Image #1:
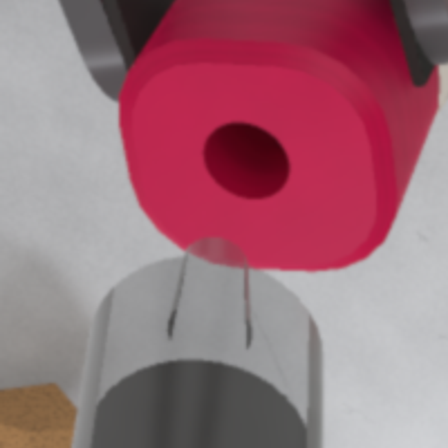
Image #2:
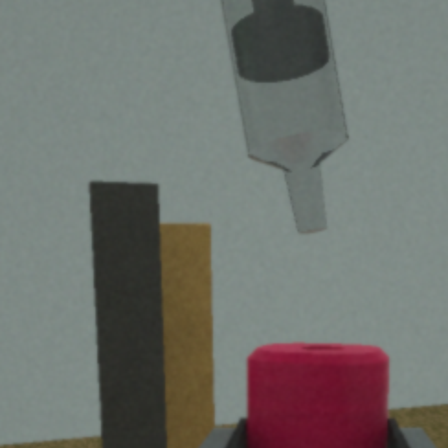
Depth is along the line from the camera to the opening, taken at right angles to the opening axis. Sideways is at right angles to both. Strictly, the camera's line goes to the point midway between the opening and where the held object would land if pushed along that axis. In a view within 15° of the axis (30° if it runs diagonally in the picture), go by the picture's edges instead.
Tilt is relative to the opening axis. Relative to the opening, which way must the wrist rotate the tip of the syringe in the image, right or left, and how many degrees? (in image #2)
Left, 11 degrees
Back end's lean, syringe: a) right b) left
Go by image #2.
b
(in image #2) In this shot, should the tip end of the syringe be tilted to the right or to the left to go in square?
It should be tilted to the left.
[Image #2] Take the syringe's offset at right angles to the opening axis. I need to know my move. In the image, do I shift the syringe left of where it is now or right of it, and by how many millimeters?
Right of it, 2 mm
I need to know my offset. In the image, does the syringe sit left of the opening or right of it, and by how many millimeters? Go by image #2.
Left of it, 2 mm
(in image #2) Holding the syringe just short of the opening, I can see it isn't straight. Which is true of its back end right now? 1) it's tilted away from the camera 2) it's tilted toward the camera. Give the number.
1
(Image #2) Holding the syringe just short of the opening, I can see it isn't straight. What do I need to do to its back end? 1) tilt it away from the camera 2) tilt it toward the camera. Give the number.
2
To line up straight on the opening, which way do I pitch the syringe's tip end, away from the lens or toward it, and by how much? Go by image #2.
Away from the lens, 3°
